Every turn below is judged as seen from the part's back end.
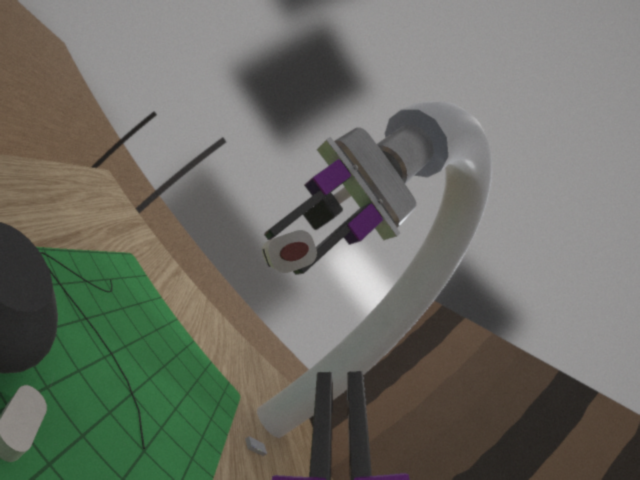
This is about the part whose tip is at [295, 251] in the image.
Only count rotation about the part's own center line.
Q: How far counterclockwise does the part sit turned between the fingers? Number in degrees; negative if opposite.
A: 19
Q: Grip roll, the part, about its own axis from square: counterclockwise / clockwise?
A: counterclockwise
